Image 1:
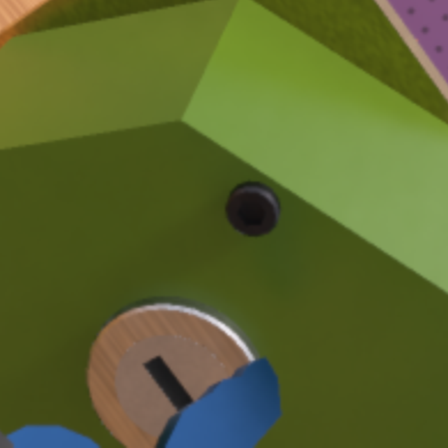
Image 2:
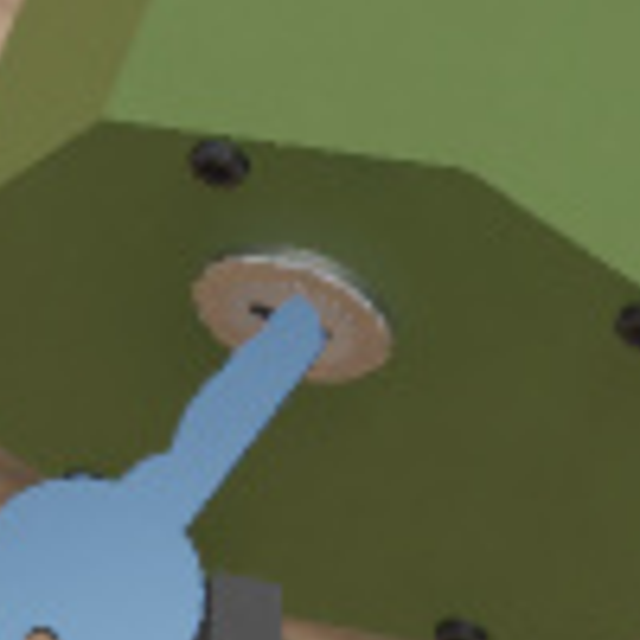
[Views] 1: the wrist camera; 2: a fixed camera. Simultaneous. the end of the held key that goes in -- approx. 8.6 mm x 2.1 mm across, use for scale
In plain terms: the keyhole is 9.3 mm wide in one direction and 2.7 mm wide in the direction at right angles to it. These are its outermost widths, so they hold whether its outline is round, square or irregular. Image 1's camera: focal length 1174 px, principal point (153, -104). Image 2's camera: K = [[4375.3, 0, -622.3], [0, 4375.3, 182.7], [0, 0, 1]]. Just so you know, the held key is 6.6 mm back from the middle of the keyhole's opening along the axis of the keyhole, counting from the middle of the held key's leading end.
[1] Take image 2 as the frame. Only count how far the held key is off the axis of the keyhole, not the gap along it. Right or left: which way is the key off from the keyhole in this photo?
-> It's off to the right.
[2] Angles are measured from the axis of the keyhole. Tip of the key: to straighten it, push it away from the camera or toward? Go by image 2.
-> Away
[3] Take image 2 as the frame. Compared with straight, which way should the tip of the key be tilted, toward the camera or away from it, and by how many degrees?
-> Away from the camera, 12.1°
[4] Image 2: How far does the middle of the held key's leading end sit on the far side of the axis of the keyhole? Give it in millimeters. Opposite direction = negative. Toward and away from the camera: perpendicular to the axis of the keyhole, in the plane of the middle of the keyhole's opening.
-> -14.6
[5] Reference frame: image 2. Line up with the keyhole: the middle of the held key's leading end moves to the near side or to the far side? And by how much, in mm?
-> 14.6 mm to the far side
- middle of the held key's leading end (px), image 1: (265, 370)
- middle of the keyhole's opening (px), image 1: (173, 389)
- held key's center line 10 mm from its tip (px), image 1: (224, 412)
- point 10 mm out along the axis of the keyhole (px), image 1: (156, 442)
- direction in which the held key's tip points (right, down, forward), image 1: [0.52, -0.10, 0.85]
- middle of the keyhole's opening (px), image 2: (290, 322)
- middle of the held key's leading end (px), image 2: (305, 304)
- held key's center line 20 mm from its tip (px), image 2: (197, 445)
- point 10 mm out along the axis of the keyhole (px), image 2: (263, 394)
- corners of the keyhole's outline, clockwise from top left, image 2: (253, 300), (333, 331), (327, 343), (248, 312)
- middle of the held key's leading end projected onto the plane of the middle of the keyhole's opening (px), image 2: (323, 256)
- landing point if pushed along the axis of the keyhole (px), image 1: (271, 337)
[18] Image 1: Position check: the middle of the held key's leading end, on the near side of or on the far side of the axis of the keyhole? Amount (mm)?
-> 10.9 mm to the near side
